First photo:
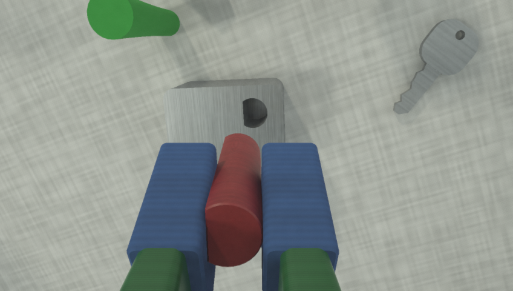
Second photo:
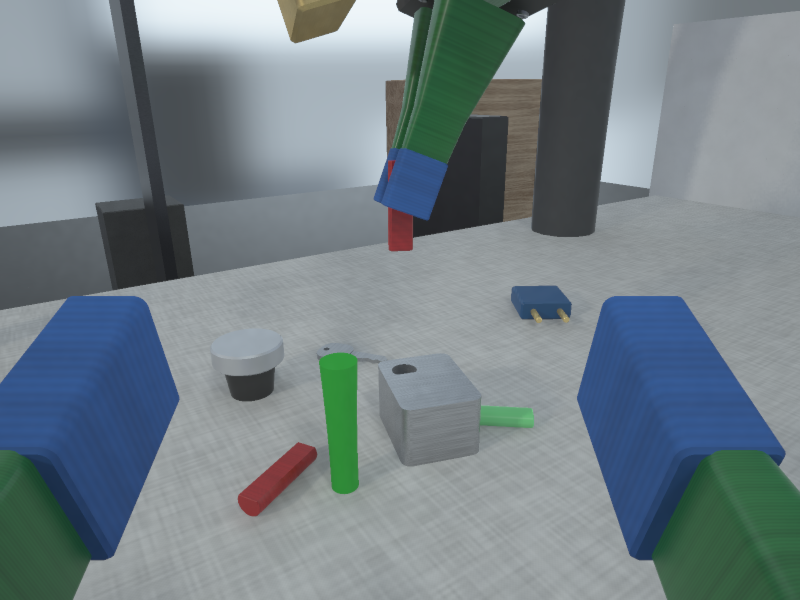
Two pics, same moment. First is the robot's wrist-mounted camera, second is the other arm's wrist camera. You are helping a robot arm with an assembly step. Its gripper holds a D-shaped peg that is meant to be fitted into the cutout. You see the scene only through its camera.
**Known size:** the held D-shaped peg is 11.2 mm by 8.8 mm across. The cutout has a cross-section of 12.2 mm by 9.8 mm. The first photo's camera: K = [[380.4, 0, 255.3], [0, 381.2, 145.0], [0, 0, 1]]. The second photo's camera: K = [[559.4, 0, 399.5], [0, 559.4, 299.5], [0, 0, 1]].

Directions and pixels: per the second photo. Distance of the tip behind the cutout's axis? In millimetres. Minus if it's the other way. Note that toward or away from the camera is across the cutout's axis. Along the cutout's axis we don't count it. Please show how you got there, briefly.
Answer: Tip at (400, 249), cutout at (404, 369)
Gap along the axis ≈ 60.1 mm
Pushed straight in, it lands at (401, 368)
Its miss has a component of 1.7 px away from the viewer
Scale that way ≈ 0.95 px/mm
Offset = 1.7 / 0.95 = 1.8 mm
So: 1.8

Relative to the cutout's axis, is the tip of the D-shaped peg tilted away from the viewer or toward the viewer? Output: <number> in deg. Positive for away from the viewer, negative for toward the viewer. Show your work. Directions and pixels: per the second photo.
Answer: If it were straight, the D-shaped peg would be seen about 75° from end-on
It's seen about 80° from end-on
Its back end leans 80 - 75 = 5° away from the viewer, so its tip points toward the viewer
So: -5

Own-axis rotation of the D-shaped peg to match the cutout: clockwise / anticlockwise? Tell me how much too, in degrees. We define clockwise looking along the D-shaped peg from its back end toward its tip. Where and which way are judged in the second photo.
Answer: 3 degrees anticlockwise
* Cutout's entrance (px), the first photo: (252, 113)
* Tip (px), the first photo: (238, 154)
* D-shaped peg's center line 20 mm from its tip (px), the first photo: (233, 186)
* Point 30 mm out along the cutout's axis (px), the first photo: (244, 129)
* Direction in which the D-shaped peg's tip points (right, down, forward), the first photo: [0.00, -0.30, 0.96]
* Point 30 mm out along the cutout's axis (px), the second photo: (403, 312)
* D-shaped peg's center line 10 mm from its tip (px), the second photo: (400, 227)
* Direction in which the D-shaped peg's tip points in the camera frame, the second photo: [0.00, 0.96, 0.27]
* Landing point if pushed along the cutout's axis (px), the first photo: (257, 111)
